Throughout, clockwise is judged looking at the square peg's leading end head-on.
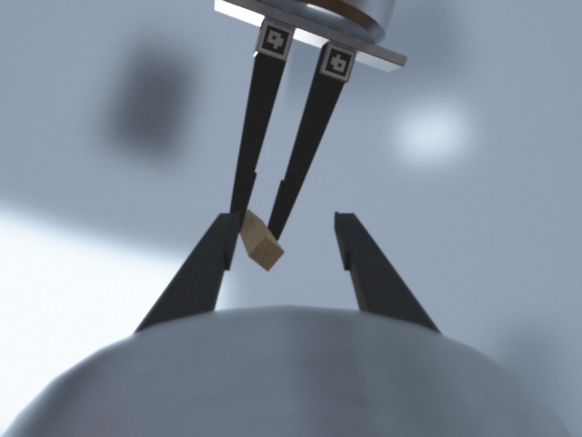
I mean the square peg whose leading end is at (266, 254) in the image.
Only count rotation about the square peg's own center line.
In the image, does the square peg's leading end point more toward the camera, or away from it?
Toward
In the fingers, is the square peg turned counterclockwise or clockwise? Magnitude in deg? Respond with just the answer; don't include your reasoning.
Clockwise, 24.8 degrees
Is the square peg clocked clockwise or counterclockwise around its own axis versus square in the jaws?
Clockwise
